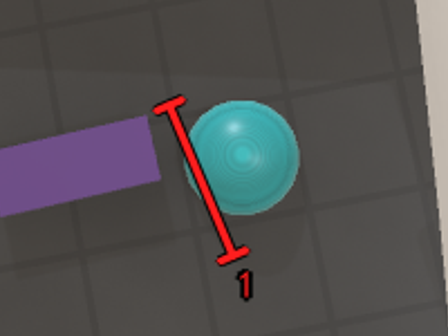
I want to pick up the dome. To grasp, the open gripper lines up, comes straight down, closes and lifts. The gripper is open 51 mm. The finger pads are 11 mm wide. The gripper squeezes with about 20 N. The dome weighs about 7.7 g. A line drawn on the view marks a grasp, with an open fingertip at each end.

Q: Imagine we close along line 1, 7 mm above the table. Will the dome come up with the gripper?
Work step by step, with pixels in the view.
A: Open fingertips: (169, 105) and (232, 255)
Way in: clear.
The fingers overlap it by 9 mm from their tips.
They meet a corner or a slope.
That's too steep for friction to hold.
Answer: No
